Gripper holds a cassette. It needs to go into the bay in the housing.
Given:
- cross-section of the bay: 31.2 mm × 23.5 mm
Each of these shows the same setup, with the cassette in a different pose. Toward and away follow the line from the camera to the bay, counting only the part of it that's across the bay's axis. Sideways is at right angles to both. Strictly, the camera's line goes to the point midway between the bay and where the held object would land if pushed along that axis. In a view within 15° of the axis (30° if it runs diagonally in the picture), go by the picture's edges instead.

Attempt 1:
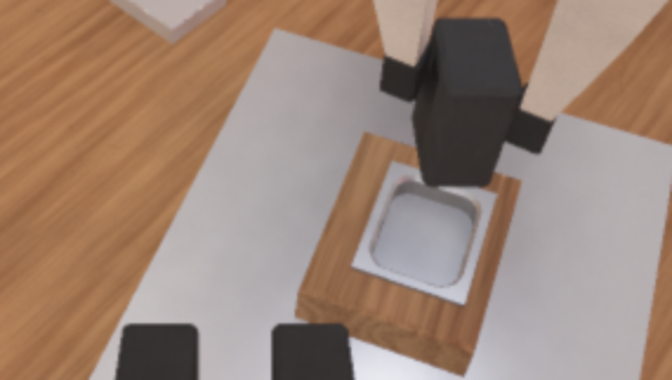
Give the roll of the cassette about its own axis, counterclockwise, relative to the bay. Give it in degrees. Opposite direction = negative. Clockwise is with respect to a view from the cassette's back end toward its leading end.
+22.6
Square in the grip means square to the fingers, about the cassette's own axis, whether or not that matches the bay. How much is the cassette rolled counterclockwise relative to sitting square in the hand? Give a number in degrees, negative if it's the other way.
+29.1
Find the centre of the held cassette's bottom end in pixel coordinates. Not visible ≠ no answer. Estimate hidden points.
(449, 151)
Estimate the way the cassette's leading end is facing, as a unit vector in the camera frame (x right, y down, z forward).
[-0.03, 0.64, 0.77]

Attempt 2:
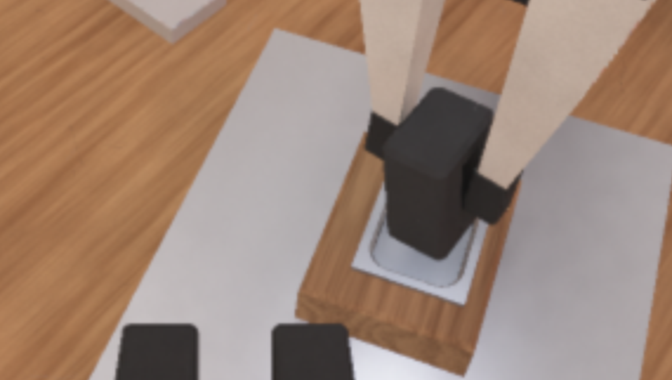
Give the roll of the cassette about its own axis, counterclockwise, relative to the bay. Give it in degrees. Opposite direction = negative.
-17.0
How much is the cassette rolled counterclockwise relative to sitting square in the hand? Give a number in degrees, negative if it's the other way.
+0.4
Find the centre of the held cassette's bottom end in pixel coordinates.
(438, 217)
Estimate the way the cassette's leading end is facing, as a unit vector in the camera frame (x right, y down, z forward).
[0.15, 0.64, 0.76]

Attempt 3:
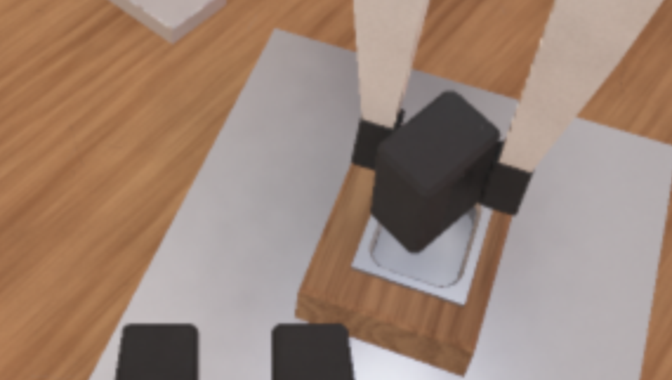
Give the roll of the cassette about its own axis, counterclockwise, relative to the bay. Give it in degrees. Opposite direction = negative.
-28.8
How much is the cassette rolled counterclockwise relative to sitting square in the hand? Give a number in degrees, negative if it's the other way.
-28.5
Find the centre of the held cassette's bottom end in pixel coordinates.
(424, 206)
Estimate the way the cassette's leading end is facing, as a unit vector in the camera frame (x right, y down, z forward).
[0.06, 0.47, 0.88]

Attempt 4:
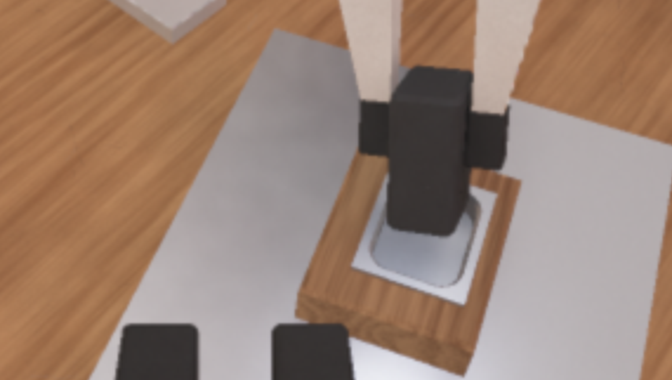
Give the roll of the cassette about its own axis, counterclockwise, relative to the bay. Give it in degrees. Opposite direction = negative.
0.0
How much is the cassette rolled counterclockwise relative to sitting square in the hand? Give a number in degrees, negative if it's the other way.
0.0
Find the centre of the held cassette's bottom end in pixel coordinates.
(428, 214)
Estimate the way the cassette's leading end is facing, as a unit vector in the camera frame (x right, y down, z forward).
[0.03, 0.92, 0.38]

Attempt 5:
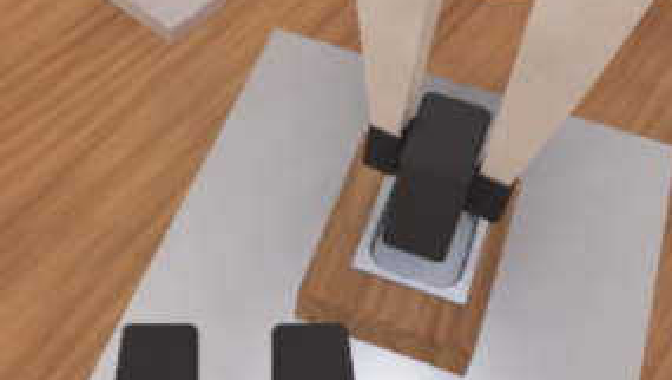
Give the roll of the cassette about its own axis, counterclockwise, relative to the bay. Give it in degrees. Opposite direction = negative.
0.0
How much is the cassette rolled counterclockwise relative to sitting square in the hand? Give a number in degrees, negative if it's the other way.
+9.0
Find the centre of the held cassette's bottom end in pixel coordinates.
(423, 220)
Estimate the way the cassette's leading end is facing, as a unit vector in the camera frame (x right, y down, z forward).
[-0.03, 0.64, 0.77]

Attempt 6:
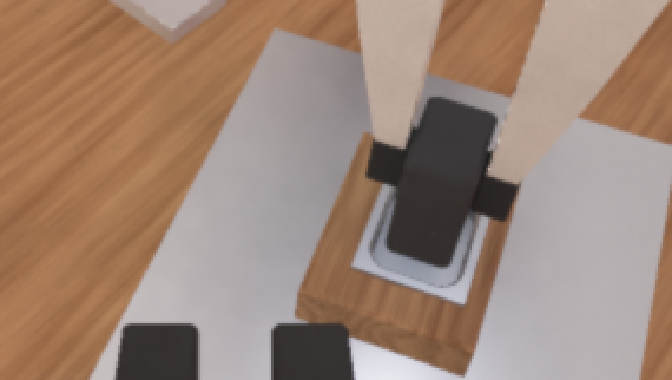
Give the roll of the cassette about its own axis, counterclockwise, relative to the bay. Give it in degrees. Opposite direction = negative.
0.0
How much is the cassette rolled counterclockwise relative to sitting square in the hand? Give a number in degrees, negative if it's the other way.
0.0
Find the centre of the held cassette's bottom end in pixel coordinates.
(427, 225)
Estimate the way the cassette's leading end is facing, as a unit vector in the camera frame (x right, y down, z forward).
[-0.03, 0.64, 0.77]

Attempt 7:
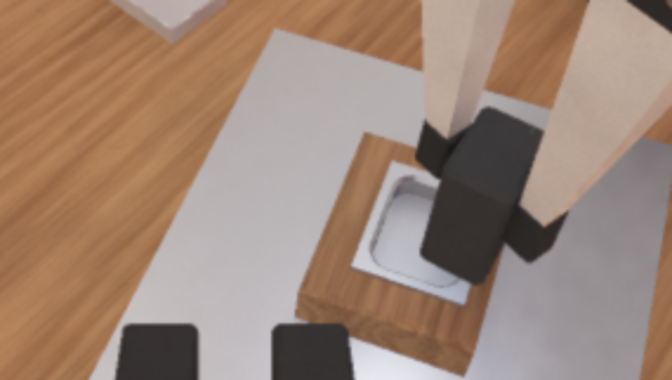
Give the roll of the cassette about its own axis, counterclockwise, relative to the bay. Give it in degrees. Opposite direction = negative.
-10.9
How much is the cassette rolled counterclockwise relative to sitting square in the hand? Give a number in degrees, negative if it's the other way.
+20.6
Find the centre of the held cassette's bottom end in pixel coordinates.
(467, 240)
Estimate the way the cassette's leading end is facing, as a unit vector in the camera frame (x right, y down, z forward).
[-0.03, 0.64, 0.77]

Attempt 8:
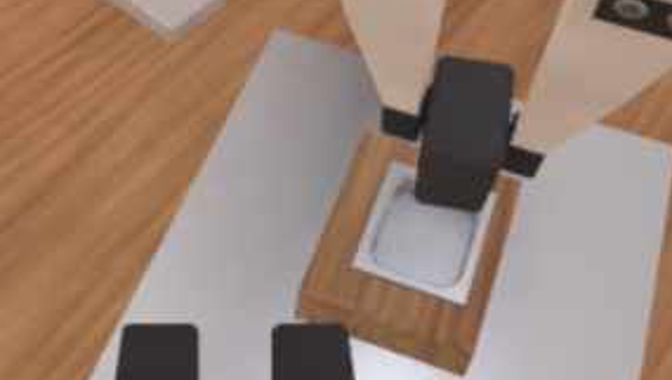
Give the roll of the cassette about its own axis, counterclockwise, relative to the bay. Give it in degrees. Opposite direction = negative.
+9.6
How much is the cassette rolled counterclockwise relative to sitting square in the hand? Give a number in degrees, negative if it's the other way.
+9.6
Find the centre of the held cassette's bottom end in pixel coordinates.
(453, 162)
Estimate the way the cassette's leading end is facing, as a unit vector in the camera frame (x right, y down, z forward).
[0.09, 0.34, 0.94]
